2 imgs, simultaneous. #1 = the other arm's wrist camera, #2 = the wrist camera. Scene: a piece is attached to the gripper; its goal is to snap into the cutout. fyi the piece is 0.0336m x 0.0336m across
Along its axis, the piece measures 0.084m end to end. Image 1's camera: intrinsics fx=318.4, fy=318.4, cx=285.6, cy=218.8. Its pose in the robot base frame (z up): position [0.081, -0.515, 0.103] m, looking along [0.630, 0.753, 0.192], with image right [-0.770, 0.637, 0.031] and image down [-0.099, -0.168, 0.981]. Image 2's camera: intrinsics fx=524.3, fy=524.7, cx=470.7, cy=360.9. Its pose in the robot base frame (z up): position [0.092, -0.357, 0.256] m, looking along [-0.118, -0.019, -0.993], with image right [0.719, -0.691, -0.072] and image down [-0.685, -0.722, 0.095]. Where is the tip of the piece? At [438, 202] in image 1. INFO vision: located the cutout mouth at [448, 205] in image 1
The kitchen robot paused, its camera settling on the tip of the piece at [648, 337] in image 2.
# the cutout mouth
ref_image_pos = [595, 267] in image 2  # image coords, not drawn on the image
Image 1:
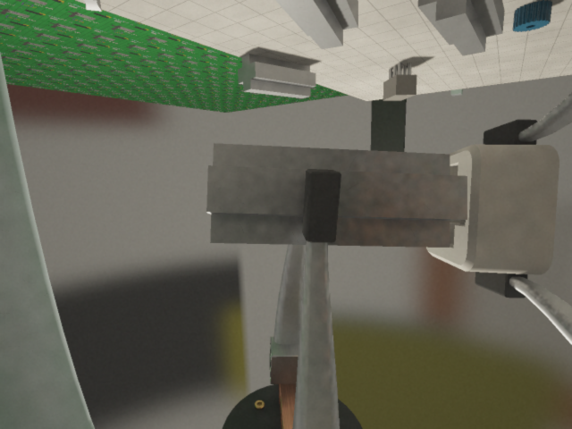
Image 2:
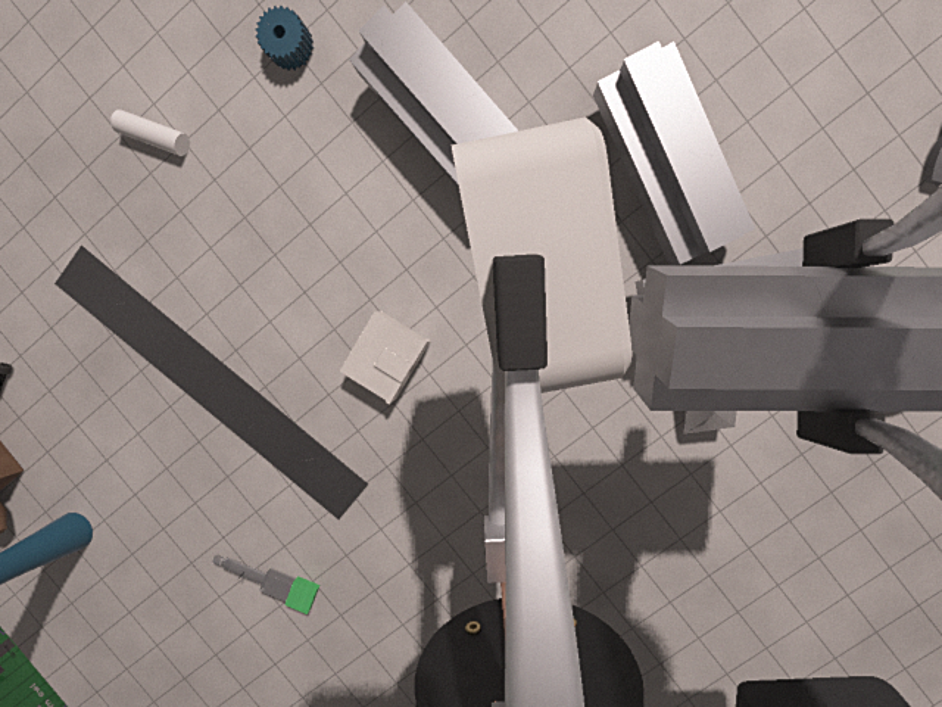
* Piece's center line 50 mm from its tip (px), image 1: [308, 198]
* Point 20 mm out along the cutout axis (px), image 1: [401, 204]
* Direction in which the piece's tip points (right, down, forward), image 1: [1.00, 0.03, 0.09]
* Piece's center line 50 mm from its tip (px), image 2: [847, 338]
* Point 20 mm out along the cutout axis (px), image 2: [677, 250]
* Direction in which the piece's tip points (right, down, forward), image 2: [-1.00, 0.00, 0.00]
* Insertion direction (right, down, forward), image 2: [-0.98, 0.19, 0.05]
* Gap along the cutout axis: 11.0 mm
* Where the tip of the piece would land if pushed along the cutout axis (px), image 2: [605, 345]
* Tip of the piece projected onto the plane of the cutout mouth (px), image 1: [468, 203]
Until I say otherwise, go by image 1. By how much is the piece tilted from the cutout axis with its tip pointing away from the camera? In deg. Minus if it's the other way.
11
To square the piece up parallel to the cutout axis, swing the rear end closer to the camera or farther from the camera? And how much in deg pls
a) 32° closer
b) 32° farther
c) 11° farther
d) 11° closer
c
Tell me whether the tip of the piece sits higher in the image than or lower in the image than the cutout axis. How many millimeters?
Higher, 1.1 mm
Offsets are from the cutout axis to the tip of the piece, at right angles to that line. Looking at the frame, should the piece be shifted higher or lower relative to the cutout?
Lower
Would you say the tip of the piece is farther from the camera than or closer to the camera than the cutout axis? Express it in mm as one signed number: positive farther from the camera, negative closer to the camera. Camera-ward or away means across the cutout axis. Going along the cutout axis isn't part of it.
-19.8
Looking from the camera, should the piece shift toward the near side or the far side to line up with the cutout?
Far side
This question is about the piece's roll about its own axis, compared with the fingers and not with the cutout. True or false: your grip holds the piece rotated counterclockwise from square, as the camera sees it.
True
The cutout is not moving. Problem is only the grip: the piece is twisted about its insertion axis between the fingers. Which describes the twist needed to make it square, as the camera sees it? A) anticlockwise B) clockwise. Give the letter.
B
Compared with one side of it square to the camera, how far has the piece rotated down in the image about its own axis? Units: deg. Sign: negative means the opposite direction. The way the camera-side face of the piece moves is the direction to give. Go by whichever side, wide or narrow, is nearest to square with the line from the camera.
-6
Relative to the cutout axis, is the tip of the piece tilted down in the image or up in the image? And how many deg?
0°
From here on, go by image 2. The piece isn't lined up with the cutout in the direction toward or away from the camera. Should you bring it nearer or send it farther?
Nearer
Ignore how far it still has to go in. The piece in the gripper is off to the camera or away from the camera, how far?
Away from the camera, 4.3 mm.
